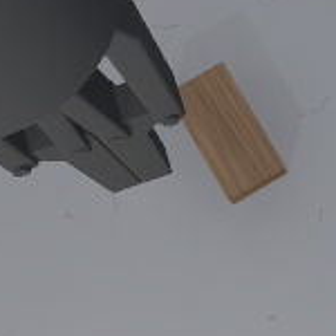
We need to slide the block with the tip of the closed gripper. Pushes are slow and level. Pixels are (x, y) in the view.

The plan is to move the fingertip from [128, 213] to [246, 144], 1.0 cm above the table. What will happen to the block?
It slides, and turns counterclockwise by about 45° (seen from above).
